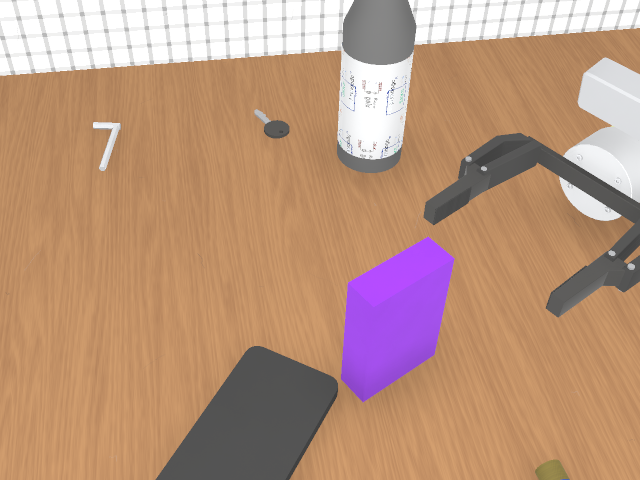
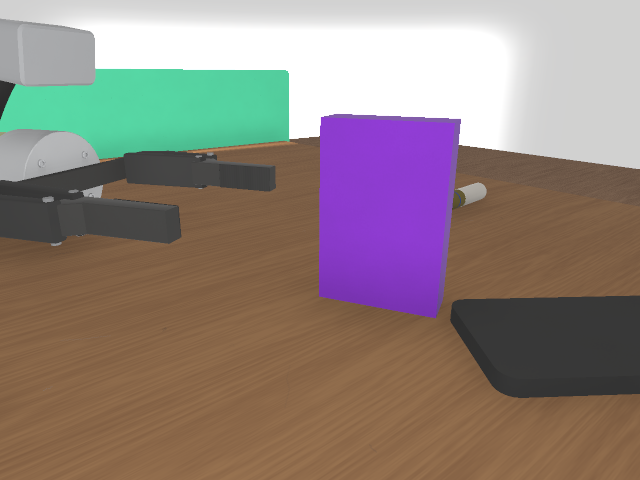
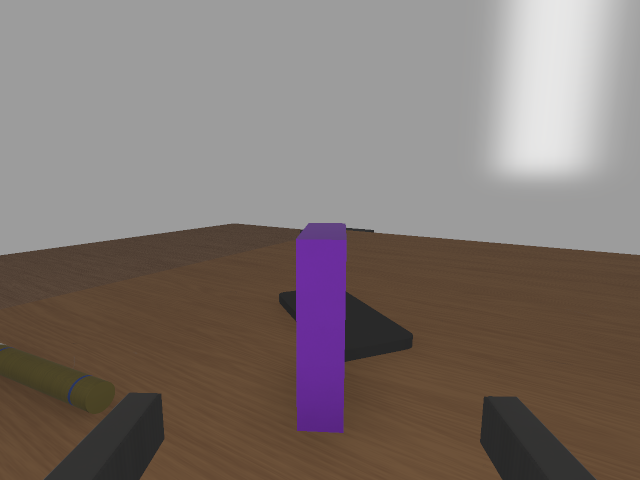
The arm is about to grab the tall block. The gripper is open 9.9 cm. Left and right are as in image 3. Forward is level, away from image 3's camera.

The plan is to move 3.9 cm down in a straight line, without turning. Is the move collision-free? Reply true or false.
false
